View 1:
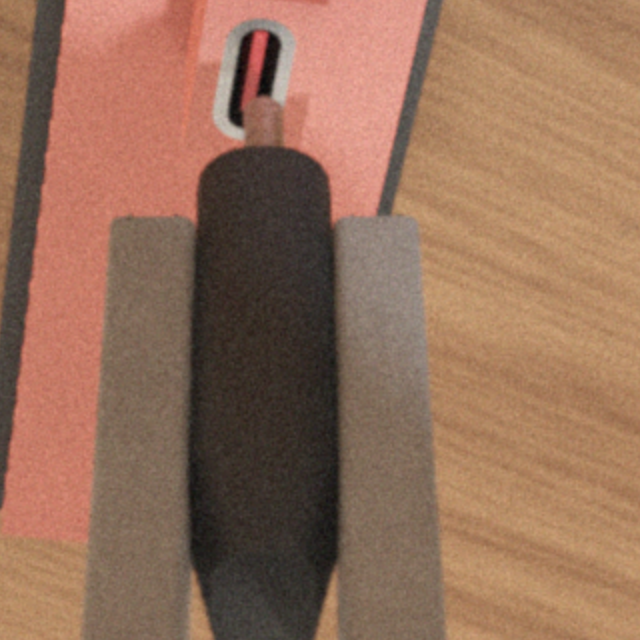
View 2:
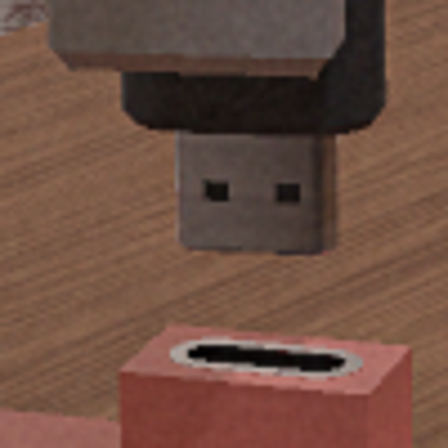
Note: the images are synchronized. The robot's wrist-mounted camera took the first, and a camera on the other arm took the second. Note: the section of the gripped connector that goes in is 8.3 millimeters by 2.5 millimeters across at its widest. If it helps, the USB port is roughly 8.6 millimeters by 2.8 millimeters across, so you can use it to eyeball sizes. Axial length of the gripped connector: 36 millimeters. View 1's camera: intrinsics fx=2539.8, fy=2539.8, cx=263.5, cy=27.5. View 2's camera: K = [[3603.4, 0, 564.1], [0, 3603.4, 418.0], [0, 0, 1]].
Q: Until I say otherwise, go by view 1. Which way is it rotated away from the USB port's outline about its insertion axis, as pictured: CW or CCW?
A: CCW
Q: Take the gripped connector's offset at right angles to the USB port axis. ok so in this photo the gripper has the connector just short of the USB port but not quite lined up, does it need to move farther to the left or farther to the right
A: farther to the left
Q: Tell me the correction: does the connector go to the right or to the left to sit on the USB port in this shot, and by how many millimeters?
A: To the left, 1 millimeter
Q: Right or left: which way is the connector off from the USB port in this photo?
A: It's off to the right.
